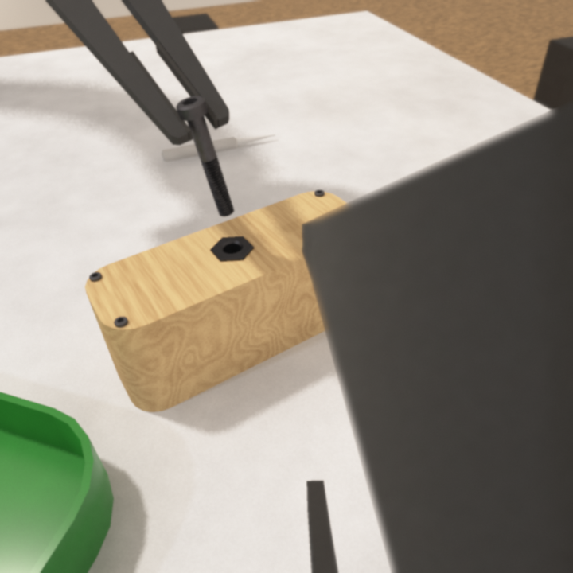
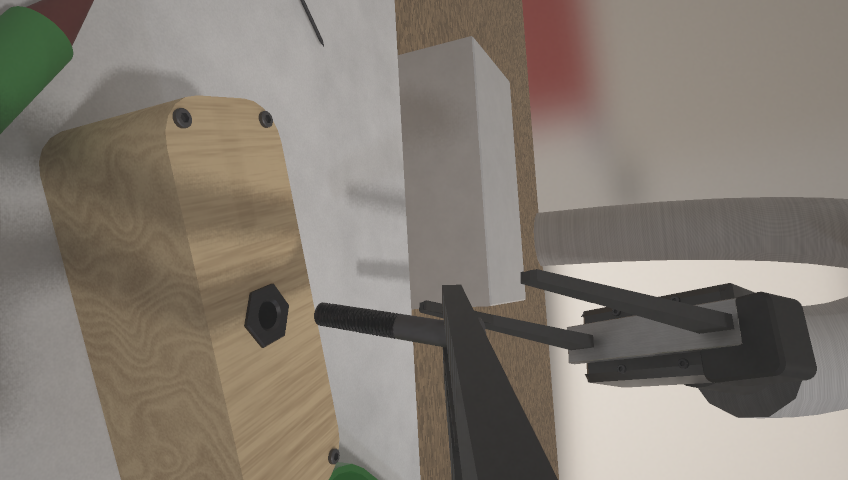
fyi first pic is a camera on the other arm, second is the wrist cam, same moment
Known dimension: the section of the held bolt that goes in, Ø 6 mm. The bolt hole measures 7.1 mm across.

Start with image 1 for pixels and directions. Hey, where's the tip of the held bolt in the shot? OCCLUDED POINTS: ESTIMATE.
(226, 212)

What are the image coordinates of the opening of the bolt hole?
(231, 247)

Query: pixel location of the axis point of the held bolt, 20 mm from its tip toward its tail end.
(210, 164)

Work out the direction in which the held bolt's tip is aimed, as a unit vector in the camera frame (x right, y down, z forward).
[0.20, 0.73, 0.65]

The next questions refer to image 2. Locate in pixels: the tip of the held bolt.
(320, 313)

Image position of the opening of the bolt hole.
(270, 314)

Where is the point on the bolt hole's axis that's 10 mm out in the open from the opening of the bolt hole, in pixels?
(301, 313)

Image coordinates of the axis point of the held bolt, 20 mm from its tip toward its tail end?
(390, 325)

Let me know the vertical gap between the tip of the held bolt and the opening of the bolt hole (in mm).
15.9

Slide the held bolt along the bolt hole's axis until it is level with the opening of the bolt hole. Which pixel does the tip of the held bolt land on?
(270, 315)

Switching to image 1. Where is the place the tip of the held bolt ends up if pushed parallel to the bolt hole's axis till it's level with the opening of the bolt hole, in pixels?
(231, 247)

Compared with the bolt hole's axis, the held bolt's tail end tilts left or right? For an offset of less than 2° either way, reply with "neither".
Left
